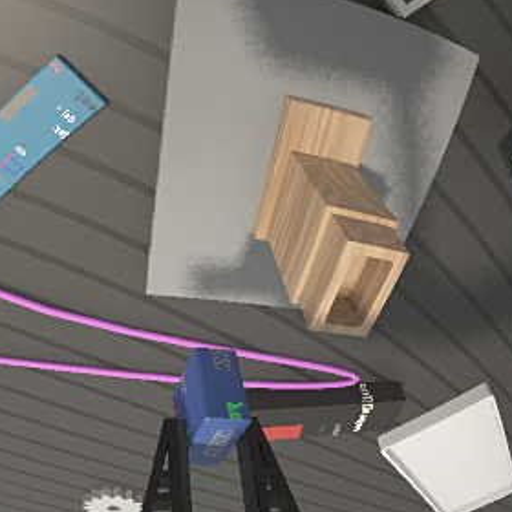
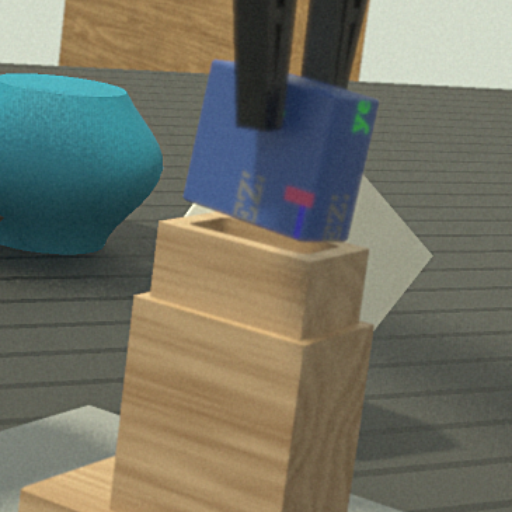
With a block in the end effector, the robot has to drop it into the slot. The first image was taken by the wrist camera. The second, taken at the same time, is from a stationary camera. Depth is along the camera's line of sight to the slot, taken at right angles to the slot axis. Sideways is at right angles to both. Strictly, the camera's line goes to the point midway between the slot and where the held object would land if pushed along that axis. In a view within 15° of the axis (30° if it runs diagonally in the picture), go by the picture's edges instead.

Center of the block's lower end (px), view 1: (202, 375)
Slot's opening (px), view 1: (358, 293)
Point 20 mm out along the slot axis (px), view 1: (382, 346)
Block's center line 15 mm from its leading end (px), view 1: (210, 423)
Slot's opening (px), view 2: (264, 235)
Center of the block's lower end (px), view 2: (264, 220)
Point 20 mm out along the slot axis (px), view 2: (278, 122)
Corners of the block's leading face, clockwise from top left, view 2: (179, 198), (228, 199), (350, 242), (302, 243)
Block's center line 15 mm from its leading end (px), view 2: (286, 121)
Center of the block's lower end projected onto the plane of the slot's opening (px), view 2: (253, 300)
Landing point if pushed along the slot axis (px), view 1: (199, 343)
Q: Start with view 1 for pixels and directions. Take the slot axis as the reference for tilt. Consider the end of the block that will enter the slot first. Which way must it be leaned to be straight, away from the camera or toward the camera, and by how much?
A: Away from the camera, 5°
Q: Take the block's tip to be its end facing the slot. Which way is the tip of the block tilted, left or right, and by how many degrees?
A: Left, 2 degrees
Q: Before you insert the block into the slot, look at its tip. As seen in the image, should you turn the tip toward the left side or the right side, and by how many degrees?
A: The right side, 2 degrees
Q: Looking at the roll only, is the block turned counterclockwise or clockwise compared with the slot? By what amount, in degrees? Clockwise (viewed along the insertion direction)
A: 6° clockwise
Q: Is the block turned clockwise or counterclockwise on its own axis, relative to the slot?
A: Clockwise
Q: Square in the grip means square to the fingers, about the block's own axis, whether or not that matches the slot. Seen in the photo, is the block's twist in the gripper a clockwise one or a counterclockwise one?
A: It's a clockwise twist.
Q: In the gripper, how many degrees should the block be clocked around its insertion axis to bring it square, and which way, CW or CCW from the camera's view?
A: 11° CCW
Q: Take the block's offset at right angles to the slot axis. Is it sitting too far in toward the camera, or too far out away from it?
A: Too far out away from it
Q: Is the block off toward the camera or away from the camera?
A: away from the camera
